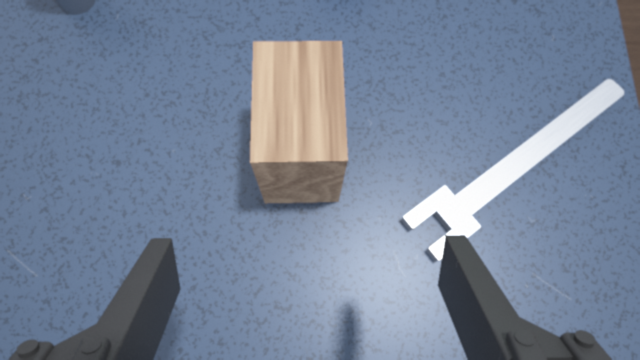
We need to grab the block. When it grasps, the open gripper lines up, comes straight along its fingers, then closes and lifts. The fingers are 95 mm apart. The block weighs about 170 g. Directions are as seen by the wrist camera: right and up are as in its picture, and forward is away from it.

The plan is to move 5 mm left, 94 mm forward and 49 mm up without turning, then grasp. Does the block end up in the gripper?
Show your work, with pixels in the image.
Open fingertips: (221, 146) and (387, 145)
Their height above the table: 55 mm
Way in: clear.
The fingers overlap it by 28 mm from their tips.
Width at the pads: 49 mm
Once gripped, the pads press on it head-on.
Weight: about 170 g
Center of mass: (300, 129)
The pads can hold that.
Answer: Yes
